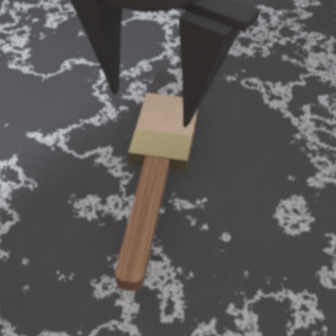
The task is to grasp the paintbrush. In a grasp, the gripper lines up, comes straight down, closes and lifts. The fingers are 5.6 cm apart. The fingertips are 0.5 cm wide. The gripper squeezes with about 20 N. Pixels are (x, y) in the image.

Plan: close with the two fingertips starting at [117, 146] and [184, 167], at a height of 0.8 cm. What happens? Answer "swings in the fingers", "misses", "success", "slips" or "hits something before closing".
success
